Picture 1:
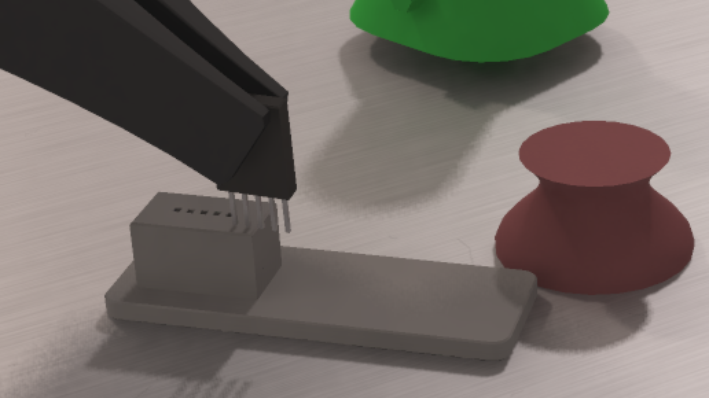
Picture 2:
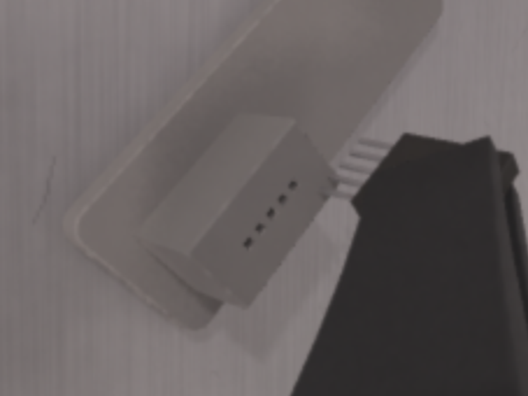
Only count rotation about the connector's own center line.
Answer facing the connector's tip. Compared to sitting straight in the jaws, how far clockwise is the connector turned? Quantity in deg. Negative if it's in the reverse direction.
0
